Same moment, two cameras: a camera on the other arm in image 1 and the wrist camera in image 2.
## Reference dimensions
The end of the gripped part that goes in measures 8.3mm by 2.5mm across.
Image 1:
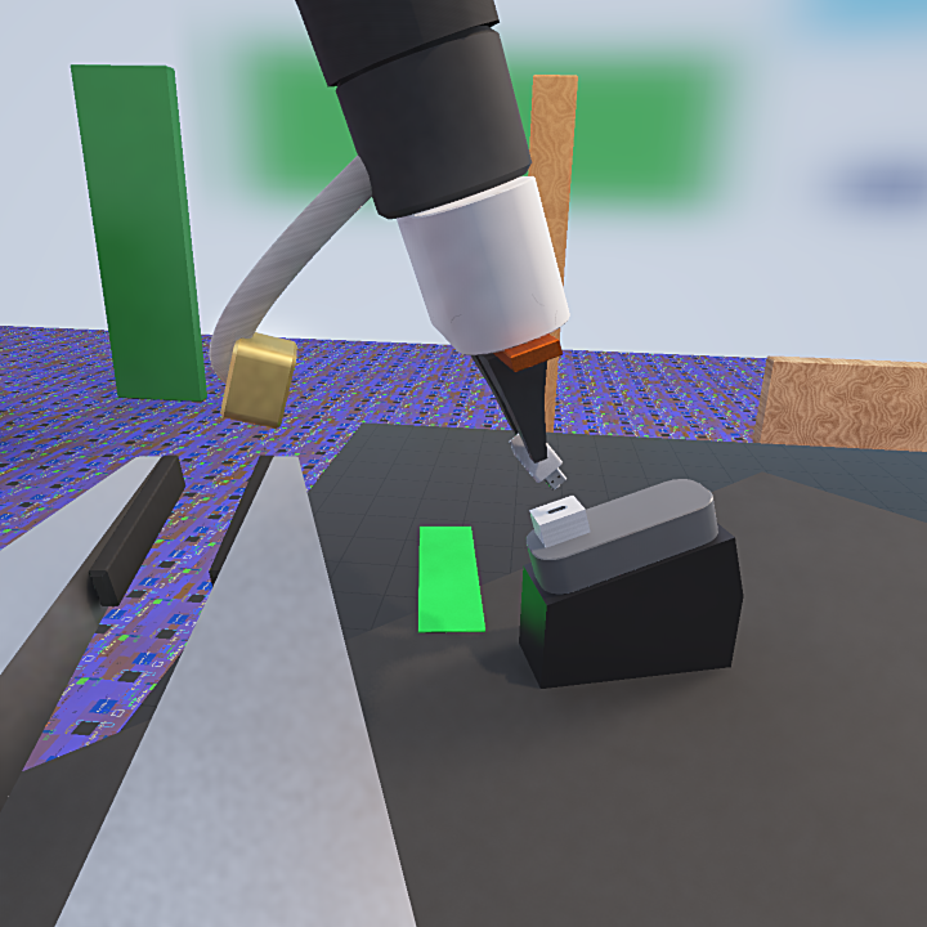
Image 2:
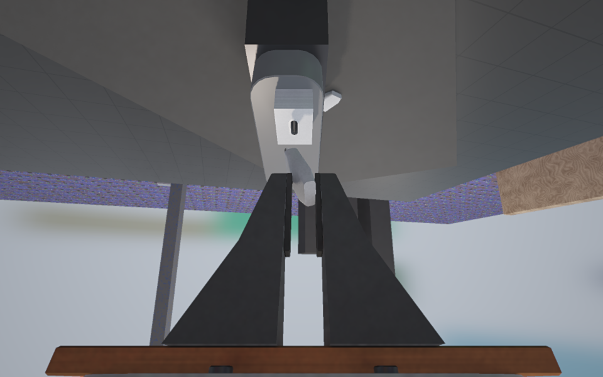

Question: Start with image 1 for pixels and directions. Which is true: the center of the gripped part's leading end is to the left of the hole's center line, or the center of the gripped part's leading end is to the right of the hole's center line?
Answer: Right
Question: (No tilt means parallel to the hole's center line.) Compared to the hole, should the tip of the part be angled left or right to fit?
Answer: Left.
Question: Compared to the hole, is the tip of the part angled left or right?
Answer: Right.
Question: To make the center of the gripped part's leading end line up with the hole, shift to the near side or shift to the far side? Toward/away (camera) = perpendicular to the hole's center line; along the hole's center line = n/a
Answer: Far side
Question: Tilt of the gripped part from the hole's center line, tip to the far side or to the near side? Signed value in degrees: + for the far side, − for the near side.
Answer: -14
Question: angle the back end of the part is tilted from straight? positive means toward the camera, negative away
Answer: -14°
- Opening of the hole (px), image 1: (556, 509)
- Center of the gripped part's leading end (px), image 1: (559, 484)
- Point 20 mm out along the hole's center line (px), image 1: (547, 471)
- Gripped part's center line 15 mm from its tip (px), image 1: (538, 459)
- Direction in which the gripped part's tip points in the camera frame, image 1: [0.64, 0.77, 0.08]
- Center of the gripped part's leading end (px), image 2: (287, 155)
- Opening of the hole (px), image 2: (294, 127)
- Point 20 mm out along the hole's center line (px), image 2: (293, 163)
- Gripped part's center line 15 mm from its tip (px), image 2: (297, 173)
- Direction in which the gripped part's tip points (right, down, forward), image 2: [-0.31, -0.54, 0.78]
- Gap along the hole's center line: 13.1 mm
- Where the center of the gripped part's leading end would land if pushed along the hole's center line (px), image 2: (288, 133)
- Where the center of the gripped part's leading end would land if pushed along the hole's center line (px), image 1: (565, 509)
